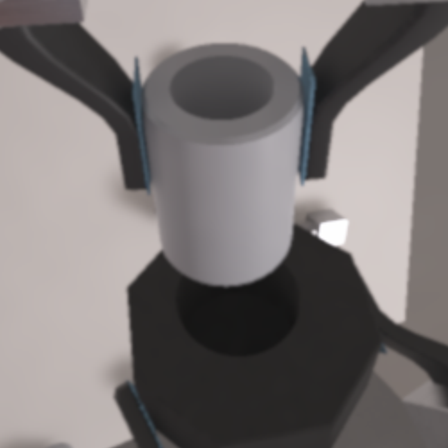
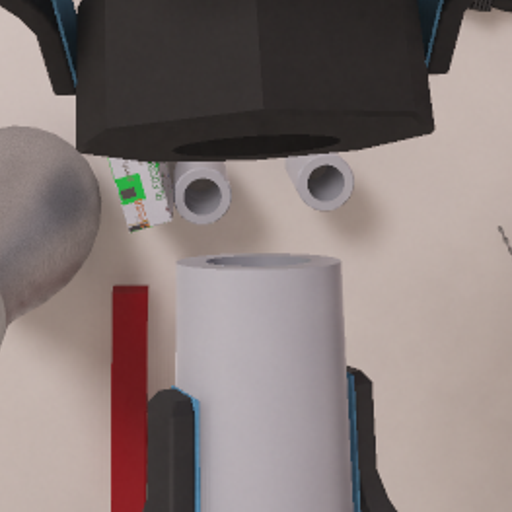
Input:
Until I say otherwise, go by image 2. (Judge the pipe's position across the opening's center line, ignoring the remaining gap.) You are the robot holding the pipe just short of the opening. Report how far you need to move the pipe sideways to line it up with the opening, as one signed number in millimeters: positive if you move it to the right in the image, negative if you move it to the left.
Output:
+1.2 mm
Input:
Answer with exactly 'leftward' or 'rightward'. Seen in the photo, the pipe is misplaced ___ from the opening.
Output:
leftward
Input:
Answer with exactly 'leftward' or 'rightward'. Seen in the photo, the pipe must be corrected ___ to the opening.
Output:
rightward
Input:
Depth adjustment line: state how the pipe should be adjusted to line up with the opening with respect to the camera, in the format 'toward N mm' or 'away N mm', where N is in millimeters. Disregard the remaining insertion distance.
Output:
toward 7.1 mm
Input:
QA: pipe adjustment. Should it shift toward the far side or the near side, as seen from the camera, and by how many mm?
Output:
Near side, 7.1 mm
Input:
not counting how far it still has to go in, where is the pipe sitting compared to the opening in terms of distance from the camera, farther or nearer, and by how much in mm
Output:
farther, 7.1 mm
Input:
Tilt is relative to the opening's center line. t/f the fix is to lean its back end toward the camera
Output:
true
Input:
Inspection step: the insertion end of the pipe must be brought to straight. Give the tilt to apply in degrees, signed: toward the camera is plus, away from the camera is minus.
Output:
-3°
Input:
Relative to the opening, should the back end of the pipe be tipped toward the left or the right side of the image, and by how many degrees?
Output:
Toward the right side, 3 degrees
